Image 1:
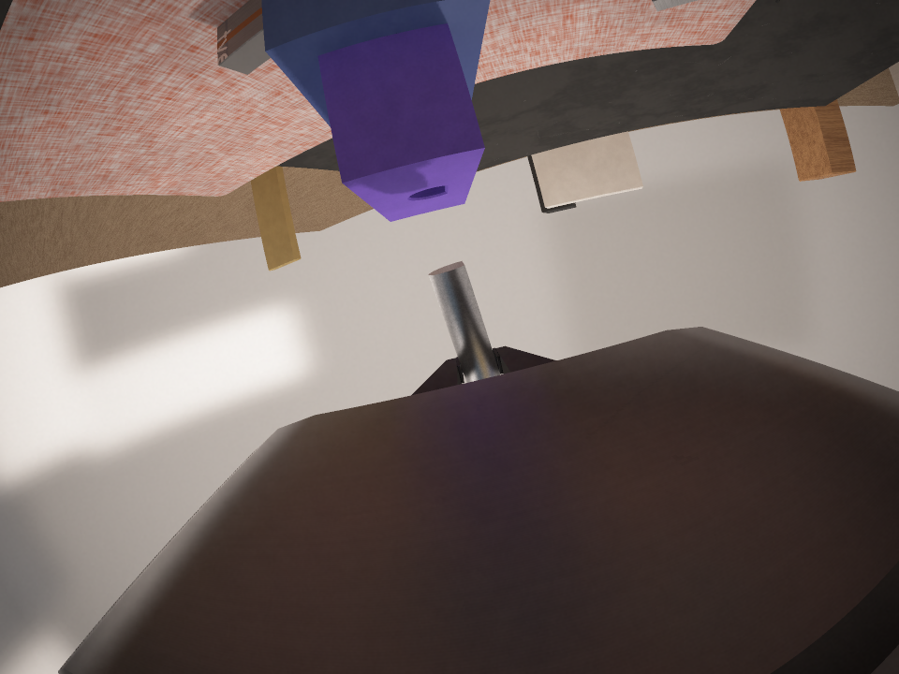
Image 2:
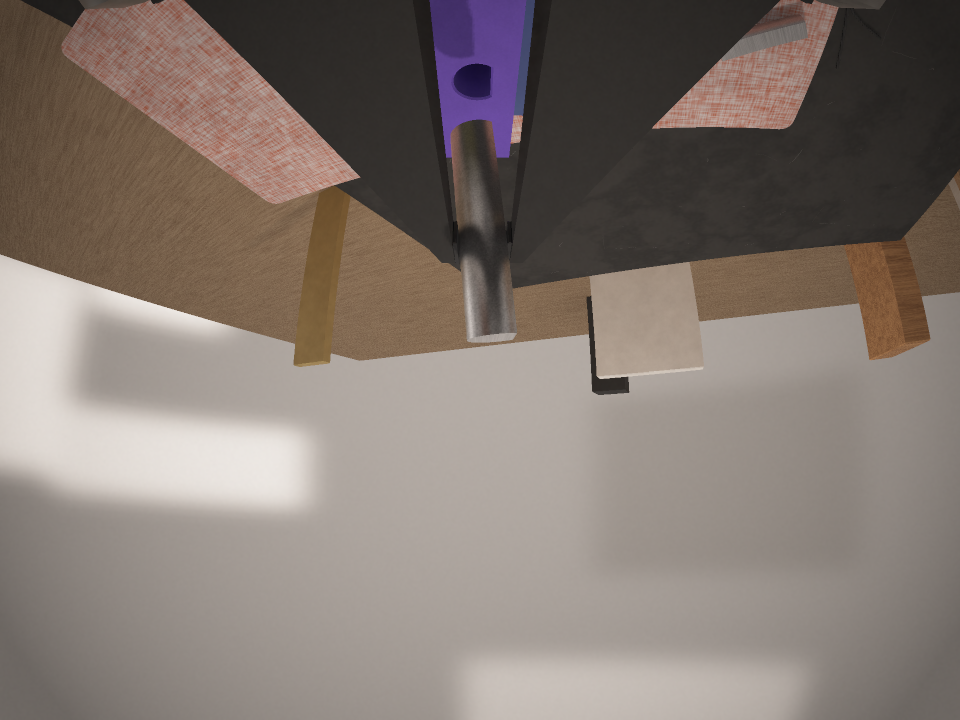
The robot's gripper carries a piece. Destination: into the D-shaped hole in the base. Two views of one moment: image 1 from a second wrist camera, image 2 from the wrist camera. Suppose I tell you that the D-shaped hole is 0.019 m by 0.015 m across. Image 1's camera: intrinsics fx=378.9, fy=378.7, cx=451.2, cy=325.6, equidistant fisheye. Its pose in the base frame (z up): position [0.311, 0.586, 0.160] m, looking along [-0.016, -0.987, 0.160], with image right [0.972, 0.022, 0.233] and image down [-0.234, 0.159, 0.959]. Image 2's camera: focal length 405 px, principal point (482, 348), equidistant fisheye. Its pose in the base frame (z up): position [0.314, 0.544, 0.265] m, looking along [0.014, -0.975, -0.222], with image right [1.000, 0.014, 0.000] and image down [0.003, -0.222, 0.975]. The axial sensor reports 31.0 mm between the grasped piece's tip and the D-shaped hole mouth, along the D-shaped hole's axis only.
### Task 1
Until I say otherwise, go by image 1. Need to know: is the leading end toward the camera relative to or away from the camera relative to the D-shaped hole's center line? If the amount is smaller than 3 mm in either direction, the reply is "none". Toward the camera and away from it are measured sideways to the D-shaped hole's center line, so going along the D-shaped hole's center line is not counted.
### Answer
none

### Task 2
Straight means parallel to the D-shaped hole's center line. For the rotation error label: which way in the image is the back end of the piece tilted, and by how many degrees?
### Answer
Right, 5°

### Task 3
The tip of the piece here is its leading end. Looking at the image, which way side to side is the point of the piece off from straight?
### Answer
Left

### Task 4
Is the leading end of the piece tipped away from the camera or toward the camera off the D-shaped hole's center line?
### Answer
toward

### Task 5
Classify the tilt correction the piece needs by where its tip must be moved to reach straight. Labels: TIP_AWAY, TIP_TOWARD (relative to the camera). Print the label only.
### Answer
TIP_AWAY
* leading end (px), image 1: (450, 267)
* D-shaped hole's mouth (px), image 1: (432, 193)
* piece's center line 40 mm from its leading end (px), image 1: (480, 355)
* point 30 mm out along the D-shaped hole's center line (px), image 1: (450, 264)
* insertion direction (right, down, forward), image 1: [-0.23, -0.96, -0.16]
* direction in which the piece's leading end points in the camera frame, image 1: [-0.32, -0.91, -0.27]
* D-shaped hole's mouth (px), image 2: (477, 82)
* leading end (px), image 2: (476, 135)
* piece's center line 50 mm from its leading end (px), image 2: (490, 263)
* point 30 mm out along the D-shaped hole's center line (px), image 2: (476, 133)
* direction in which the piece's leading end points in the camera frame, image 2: [-0.09, -0.99, 0.10]
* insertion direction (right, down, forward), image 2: [0.00, -0.97, 0.22]
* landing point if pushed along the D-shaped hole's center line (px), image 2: (477, 82)
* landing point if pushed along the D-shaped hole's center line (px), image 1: (432, 193)

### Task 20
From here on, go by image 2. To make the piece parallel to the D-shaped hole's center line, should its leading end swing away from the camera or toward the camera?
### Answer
away

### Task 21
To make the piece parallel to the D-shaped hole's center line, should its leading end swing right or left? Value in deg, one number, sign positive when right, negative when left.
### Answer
5
